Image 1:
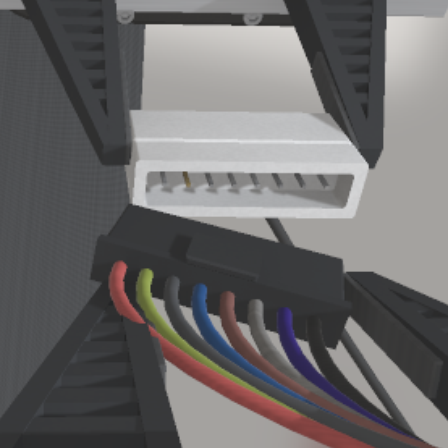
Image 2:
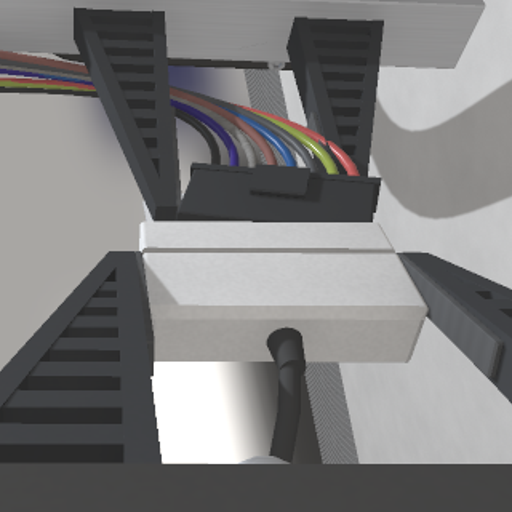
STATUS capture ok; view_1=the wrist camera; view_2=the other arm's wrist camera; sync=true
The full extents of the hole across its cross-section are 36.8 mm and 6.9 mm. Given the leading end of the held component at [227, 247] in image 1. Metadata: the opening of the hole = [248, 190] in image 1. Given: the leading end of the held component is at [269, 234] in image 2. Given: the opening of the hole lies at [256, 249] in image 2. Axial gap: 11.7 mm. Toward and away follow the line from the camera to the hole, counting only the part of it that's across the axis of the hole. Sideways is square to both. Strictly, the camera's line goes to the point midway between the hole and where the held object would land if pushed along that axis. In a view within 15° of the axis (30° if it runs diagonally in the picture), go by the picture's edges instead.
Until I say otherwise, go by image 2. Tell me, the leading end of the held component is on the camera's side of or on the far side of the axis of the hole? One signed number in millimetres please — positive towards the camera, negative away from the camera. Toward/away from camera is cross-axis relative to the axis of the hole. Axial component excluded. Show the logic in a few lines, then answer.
Image 2: leading end at [269, 234], hole at [256, 249]
Image 1: leading end at [227, 247], hole at [248, 190]
Let g be the gap along the axis, d the offset away from image 2's camera, and s the offset to the right in image 2
s ≈ 3.0 mm
In image 2 it looks 1.9 mm out along the axis: 0.59 g - 0.81 d + 0.02 s = 1.9
In image 1 it looks 7.5 mm out along the axis: 0.52 g + 0.53 d - 0.67 s = 7.5
Solving: g = 11.8 mm, d = 6.3 mm
So: -6.3
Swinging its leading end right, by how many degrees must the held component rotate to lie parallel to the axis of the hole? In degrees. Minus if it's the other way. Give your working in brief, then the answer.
Leading end at [269, 234]
10 mm back along its center line: [277, 204]
If it were straight, that would be at [260, 207]
The difference has a component of 17.2 px right
At about 5.08 px/mm, that's 17.2 / 5.08 = 3.4 mm
Its rear end leans asin(3.4 / 10) = 20° that way, so its leading end points left
So: 20
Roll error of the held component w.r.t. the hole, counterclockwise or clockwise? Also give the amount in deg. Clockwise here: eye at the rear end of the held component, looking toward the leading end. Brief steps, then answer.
Across its leading end, its midline runs from [176, 224] to [369, 245]
Matched to the hole, that would run from [176, 216] to [367, 253]
So it's rolled about 6° clockwise
So: 6° clockwise
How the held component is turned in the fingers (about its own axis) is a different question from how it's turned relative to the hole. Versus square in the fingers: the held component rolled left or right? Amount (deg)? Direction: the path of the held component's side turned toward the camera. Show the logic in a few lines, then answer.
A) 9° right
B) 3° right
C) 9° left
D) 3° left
Across its leading end, its midline runs from [176, 224] to [369, 245]
Square in the fingers, that would run from [177, 213] to [366, 257]
So it's rolled about 9° left
So: C
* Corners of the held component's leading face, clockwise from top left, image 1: [128, 202], [344, 258], [330, 293], [121, 236]
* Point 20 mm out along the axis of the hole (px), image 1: [274, 251]
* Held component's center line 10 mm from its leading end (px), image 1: [220, 272]
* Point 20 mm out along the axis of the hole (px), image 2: [239, 191]
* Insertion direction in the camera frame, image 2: [0.00, 0.60, -0.80]
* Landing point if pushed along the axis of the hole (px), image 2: [281, 270]
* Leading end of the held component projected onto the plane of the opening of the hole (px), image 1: [216, 212]
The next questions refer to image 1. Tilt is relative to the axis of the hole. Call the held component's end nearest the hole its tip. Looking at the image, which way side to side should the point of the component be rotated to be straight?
Left
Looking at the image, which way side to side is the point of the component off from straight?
Right
